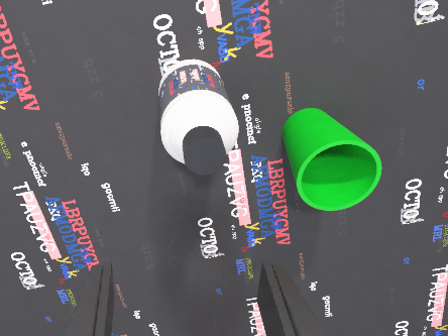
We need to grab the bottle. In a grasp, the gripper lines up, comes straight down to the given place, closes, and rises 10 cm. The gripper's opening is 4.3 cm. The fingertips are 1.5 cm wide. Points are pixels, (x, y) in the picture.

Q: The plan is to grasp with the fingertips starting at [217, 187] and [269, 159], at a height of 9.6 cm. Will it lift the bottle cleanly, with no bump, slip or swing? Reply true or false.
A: false
